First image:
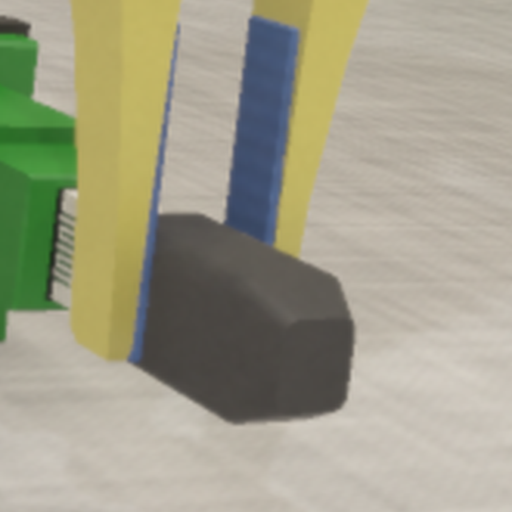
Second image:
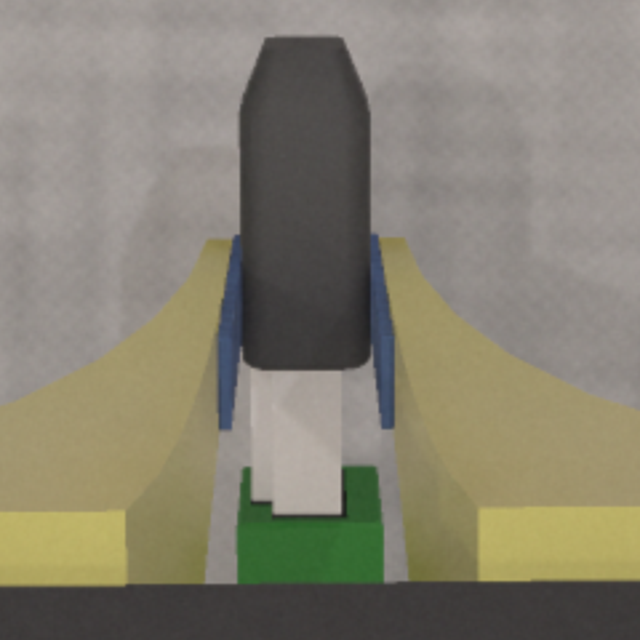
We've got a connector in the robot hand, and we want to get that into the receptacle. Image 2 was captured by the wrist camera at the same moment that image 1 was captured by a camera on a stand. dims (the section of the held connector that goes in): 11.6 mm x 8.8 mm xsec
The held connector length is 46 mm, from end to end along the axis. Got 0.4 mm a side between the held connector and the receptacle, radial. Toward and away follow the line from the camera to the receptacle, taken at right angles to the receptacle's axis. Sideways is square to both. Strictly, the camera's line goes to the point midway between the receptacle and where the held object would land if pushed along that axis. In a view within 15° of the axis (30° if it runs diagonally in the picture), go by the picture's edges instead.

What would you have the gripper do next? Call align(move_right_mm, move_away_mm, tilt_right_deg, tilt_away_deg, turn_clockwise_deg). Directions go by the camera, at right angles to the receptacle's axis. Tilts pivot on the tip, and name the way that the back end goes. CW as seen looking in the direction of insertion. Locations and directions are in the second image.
align(0.2, 0.0, 0, 0, 0)
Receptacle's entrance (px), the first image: [82, 243]
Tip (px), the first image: [84, 243]
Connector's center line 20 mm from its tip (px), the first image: [176, 292]
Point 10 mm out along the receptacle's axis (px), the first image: [126, 267]
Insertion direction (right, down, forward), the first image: [-0.56, -0.16, 0.82]
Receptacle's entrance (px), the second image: [309, 493]
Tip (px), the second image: [307, 491]
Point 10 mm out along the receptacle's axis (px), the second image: [309, 397]
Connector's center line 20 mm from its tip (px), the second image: [306, 299]
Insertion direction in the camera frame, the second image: [0.01, 0.99, 0.14]
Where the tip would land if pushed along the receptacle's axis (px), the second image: [307, 493]
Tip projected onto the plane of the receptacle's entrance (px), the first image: [83, 243]
